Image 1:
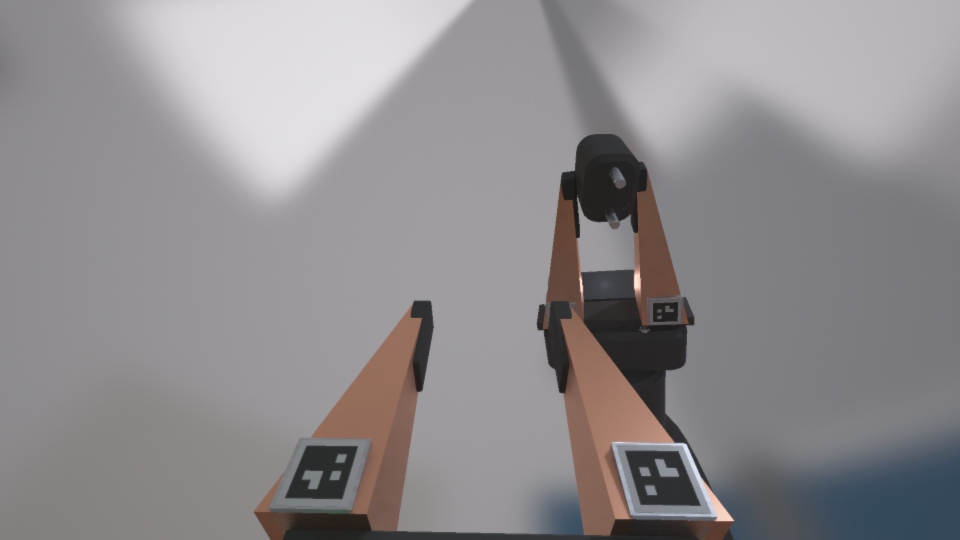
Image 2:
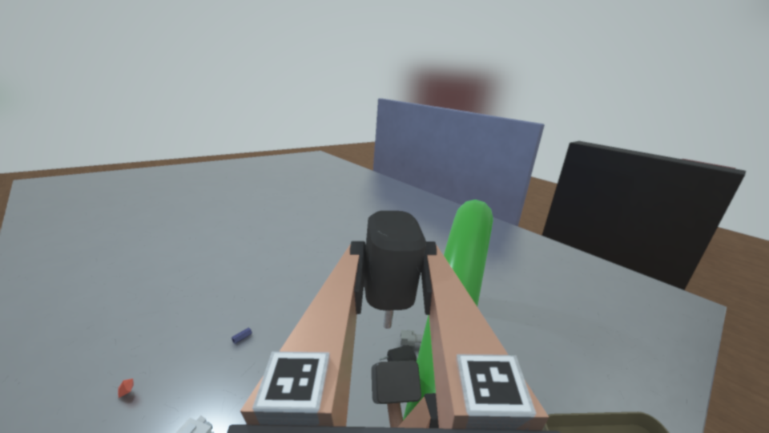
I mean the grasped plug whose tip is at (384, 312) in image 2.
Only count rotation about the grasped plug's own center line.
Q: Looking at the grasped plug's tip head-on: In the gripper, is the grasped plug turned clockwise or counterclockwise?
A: clockwise
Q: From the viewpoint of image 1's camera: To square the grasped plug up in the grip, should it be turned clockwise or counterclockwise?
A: counterclockwise
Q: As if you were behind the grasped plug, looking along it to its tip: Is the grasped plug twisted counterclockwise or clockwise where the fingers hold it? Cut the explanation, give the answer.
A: counterclockwise
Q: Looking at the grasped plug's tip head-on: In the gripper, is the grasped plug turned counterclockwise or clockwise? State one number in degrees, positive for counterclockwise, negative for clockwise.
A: -9
